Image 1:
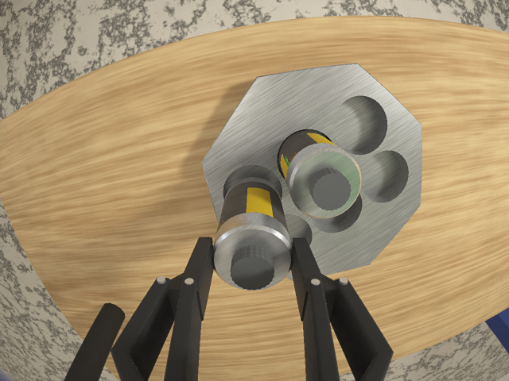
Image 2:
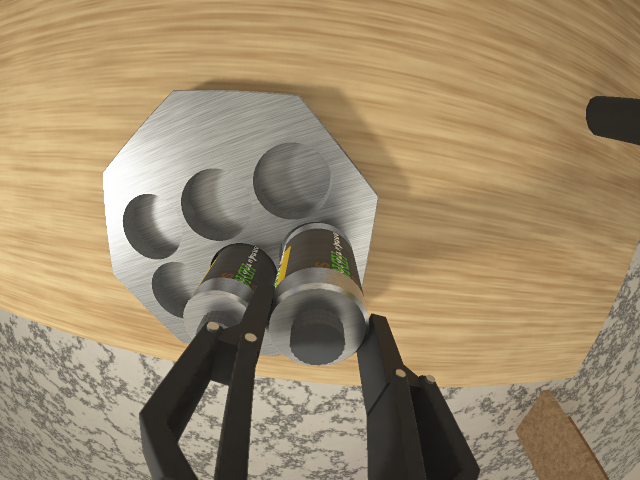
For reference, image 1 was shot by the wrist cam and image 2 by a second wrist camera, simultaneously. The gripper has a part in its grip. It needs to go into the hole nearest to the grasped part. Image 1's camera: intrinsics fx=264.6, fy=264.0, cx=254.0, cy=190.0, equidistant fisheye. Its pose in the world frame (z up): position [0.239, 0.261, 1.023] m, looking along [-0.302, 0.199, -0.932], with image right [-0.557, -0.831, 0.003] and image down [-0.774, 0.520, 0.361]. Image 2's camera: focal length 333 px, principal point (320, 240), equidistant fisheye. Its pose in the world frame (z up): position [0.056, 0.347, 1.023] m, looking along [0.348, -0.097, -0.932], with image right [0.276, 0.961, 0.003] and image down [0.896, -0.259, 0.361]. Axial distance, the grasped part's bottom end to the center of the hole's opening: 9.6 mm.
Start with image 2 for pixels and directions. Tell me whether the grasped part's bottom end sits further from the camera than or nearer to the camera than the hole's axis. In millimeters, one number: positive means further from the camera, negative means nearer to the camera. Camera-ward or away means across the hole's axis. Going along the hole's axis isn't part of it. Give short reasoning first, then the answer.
Image 2: leading end at (317, 255), hole at (315, 256)
Image 1: leading end at (252, 202), hole at (252, 193)
Let g be the gap along the axis, d the offset away from image 2's camera, and s the offset to the right in image 2
s ≈ 1.6 mm
In image 2 it looks -1.1 mm out along the axis: 0.41 g + 0.91 d - 0.01 s = -1.1
In image 1 it looks 9.0 mm out along the axis: 0.37 g - 0.89 d + 0.28 s = 9.0
Solving: g = 9.7 mm, d = -5.6 mm
So: -5.6

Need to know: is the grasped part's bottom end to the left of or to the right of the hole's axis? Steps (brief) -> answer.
Leading end at (317, 255), hole at (315, 256)
Gap along the axis ≈ 9.6 mm
Pushed straight in, it lands at (317, 250)
Its miss has a component of 2.0 px to the right
Scale that way ≈ 1.26 px/mm
Offset = 2.0 / 1.26 = 1.6 mm
So: Right
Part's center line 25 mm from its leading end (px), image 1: (252, 214)
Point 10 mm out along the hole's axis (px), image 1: (252, 197)
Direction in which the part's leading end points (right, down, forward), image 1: [0.00, -0.36, 0.93]
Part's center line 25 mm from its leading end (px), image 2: (317, 270)
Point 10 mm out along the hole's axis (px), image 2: (315, 262)
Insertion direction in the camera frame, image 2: [0.00, -0.36, 0.93]
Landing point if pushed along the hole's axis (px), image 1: (252, 199)
